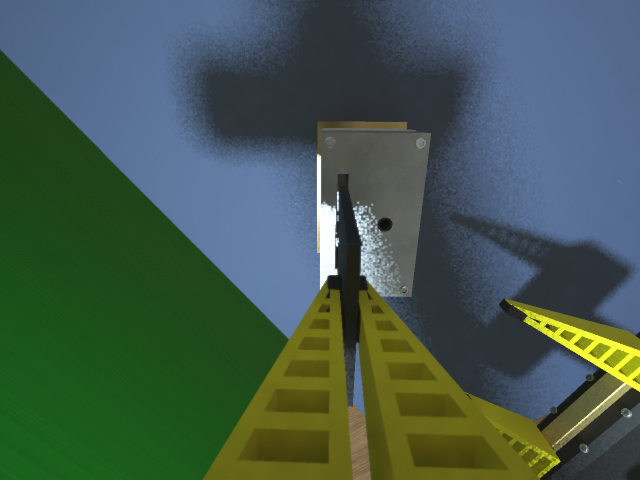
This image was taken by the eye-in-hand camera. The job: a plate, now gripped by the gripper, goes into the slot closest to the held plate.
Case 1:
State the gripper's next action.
It's lined up and straight, so push it straight in.
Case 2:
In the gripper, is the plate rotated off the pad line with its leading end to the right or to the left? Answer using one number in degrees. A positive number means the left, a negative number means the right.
0
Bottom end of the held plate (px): [341, 241]
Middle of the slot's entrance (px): [341, 223]
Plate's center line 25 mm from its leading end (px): [343, 260]
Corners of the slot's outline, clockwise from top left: [337, 173], [348, 173], [344, 268], [335, 268]
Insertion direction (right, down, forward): [0.03, -0.35, 0.94]
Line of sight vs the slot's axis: 18°
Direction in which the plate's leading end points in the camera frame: [0.03, -0.35, 0.93]
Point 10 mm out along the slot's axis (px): [341, 229]
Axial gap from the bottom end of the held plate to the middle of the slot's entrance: 28.9 mm
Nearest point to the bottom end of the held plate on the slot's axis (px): [343, 240]
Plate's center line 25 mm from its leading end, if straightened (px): [343, 260]
